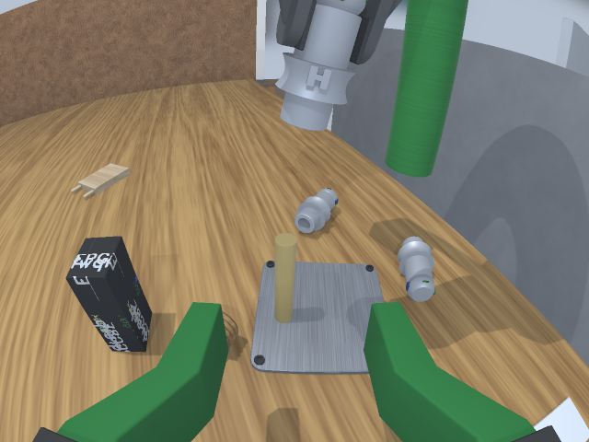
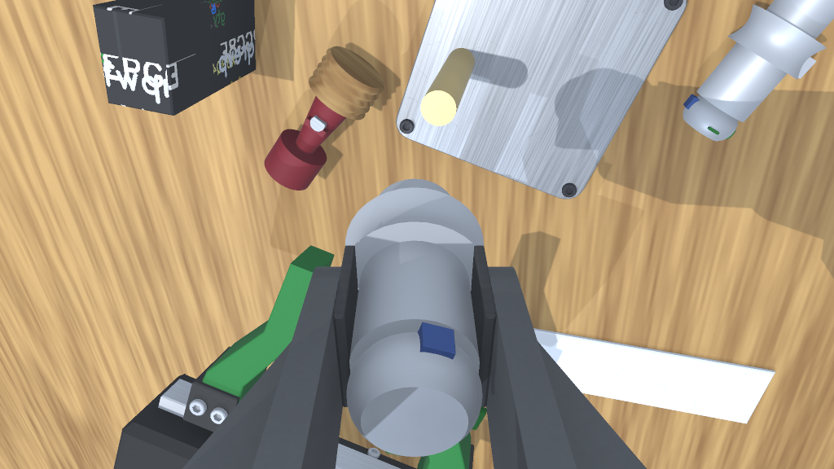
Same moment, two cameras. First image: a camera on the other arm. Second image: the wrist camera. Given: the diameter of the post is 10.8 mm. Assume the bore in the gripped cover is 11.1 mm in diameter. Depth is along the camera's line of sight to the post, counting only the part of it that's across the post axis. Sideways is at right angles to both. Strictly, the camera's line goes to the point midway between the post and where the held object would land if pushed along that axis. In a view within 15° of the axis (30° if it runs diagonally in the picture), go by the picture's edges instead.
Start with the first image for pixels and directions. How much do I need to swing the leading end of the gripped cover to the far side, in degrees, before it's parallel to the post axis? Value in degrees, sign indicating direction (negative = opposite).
-0.5
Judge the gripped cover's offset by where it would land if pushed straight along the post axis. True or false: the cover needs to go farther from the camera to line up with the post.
True
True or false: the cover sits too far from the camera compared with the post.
False
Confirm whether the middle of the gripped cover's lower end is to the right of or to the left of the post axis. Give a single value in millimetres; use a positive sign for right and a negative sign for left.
+5.1
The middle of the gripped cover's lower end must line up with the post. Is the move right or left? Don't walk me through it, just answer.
left
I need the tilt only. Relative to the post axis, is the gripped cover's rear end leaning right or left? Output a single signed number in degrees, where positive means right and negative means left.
+11.1
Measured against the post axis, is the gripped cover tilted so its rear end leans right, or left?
right
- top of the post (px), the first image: (285, 239)
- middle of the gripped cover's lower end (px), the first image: (303, 121)
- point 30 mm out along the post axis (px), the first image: (287, 184)
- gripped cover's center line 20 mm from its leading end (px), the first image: (317, 71)
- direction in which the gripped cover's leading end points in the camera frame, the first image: [-0.23, 0.79, 0.57]
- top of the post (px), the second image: (438, 108)
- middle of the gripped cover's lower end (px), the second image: (414, 215)
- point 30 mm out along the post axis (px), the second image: (421, 143)
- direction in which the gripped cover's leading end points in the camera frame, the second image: [0.00, -0.56, 0.83]
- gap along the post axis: 59.5 mm
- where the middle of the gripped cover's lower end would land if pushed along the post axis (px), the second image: (449, 125)
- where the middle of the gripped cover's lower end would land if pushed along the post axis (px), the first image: (296, 245)
